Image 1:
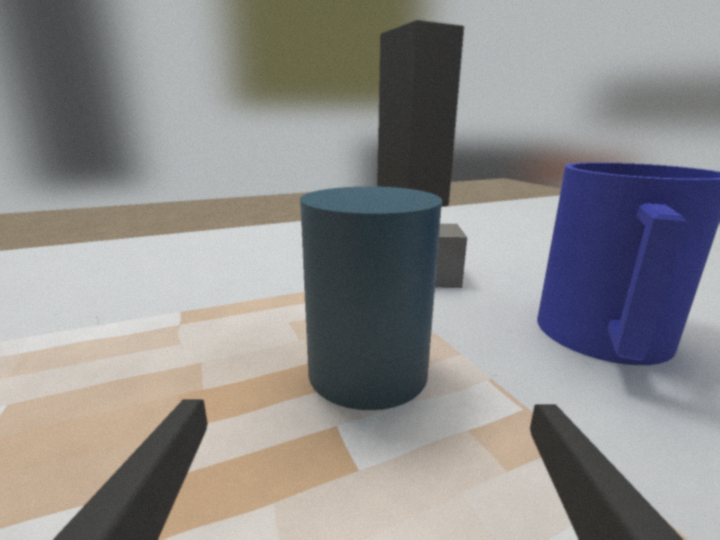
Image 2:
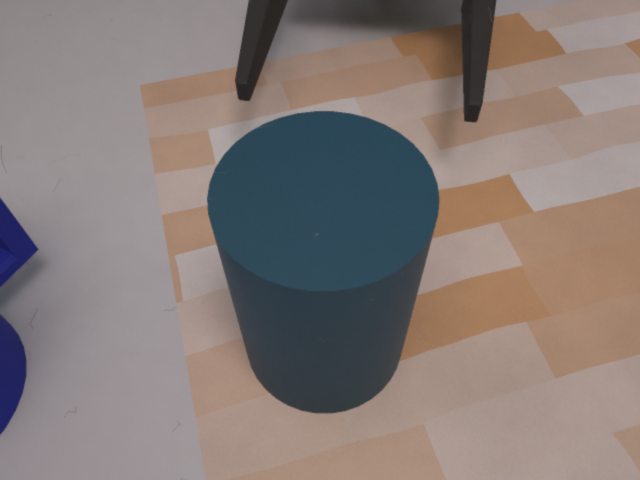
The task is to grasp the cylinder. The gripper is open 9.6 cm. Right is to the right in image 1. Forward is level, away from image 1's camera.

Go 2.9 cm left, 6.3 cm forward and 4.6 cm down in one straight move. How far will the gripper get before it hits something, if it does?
About 3.0 cm
